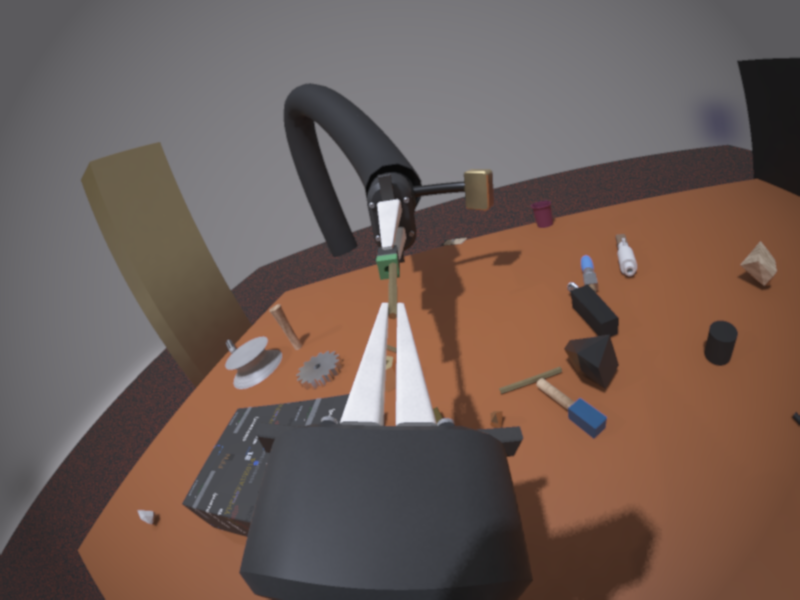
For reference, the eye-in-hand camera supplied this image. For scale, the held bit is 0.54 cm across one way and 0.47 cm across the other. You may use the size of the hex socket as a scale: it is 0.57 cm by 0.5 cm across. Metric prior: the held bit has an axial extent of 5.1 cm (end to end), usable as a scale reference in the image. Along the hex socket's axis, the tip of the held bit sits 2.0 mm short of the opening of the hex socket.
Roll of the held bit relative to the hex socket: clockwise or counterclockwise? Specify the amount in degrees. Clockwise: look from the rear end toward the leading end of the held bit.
Unclear from this view: probably between 26° clockwise and 7° counterclockwise. A closer look or another angle would help.

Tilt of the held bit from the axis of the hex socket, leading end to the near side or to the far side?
near side

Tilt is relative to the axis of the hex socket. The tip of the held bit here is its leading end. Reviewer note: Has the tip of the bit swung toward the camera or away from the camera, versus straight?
The tip has swung 3° toward the camera.

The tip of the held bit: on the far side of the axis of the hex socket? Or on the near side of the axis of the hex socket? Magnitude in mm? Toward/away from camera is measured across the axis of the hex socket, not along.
4.0 mm to the near side
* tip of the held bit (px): (393, 265)
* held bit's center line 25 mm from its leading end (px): (392, 287)
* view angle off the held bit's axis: 30°
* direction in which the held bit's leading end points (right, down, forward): [-0.01, -0.59, 0.81]
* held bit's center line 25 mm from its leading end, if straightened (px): (392, 285)
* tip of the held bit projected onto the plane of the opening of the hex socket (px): (393, 264)
